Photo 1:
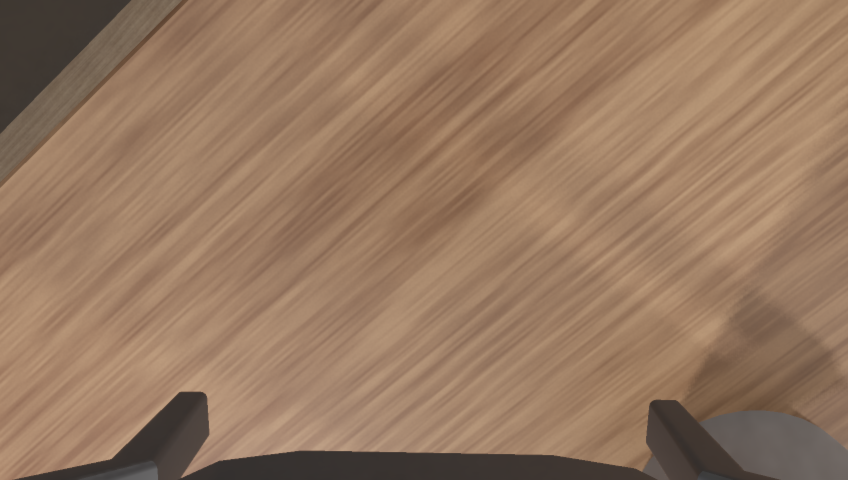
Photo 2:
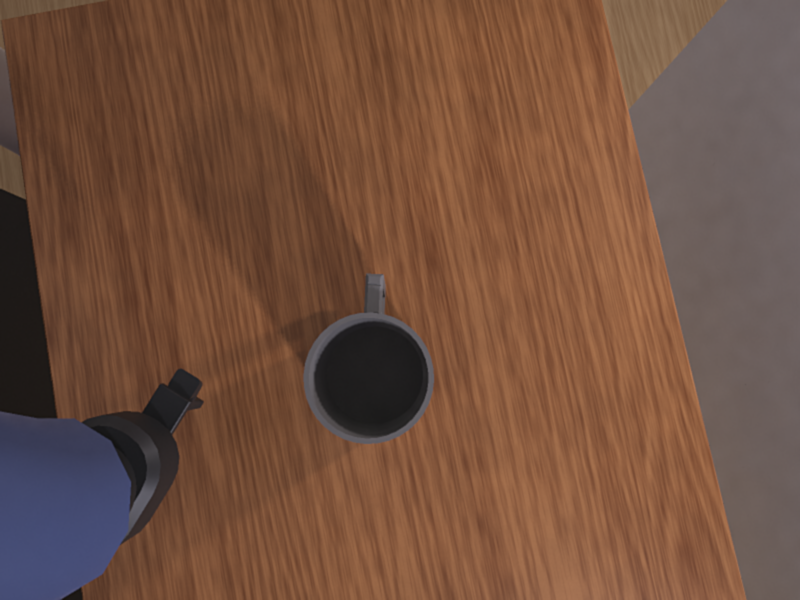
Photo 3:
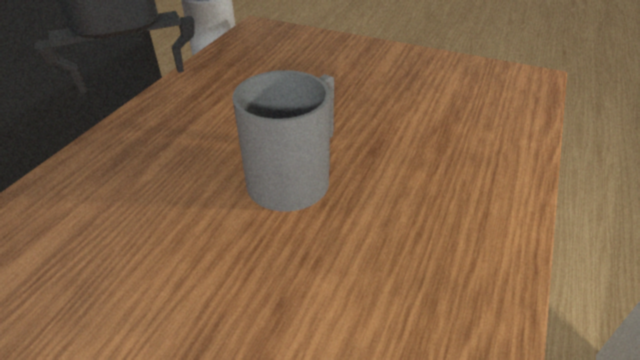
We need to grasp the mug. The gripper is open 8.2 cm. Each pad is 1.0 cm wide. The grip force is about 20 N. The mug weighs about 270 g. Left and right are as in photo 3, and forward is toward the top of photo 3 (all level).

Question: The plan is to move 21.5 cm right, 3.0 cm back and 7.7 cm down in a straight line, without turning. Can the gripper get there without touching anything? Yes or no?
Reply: No
